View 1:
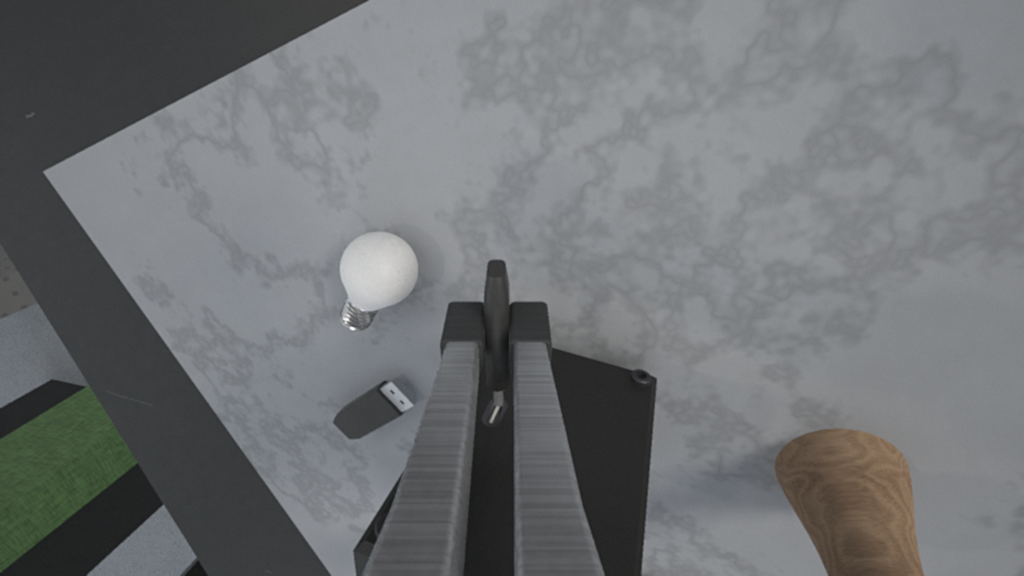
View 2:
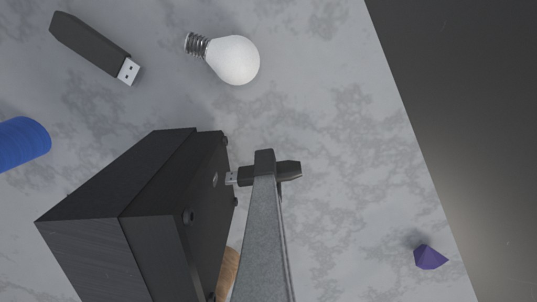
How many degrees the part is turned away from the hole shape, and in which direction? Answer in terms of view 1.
18° counterclockwise
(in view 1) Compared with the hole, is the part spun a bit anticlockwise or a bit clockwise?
anticlockwise
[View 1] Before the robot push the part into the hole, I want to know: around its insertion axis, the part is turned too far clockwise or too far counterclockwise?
Too far counterclockwise
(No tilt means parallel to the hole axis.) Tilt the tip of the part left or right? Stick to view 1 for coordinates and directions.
Left
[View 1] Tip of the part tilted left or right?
Right
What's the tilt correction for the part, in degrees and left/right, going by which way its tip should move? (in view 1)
6° left
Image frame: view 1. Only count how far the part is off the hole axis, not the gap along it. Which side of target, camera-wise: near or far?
Far.
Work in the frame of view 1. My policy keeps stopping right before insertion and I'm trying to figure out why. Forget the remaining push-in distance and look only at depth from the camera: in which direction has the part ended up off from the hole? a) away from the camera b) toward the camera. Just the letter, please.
a
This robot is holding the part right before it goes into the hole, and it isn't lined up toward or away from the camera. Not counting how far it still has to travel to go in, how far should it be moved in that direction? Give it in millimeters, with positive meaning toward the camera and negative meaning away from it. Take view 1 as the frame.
+0.7 mm
